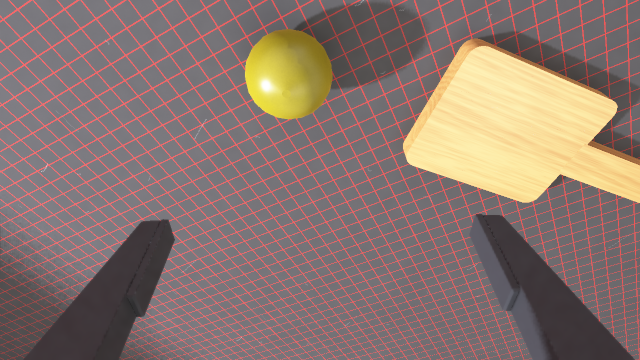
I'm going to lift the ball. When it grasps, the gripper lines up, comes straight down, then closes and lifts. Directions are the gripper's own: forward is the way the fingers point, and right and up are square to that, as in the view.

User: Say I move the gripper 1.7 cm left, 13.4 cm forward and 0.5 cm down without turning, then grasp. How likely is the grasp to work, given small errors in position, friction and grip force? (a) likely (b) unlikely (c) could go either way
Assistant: a
